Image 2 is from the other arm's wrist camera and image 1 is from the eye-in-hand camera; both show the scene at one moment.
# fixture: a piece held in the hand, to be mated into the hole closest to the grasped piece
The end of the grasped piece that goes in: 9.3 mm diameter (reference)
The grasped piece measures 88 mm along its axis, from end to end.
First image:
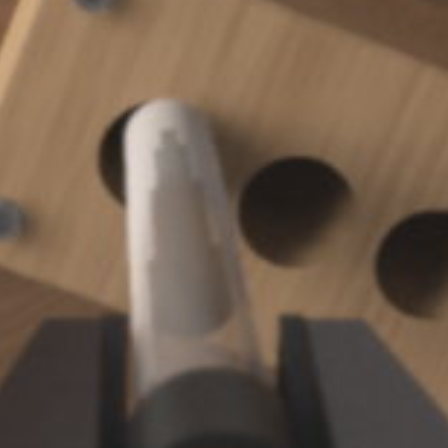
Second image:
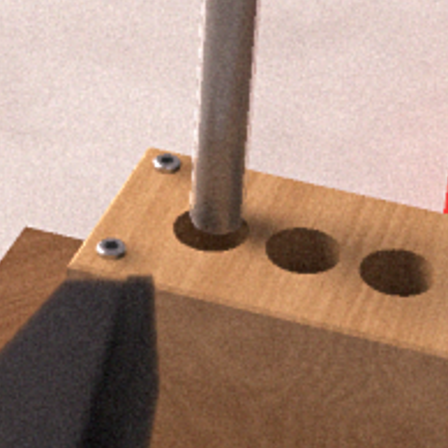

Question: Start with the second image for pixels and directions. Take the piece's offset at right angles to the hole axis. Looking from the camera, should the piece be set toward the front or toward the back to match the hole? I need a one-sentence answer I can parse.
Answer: It should be set toward the front.
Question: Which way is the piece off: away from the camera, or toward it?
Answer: away
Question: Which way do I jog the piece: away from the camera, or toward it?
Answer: toward
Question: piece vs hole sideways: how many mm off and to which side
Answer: 1 mm, right
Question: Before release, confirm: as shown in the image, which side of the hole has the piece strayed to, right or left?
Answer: Right
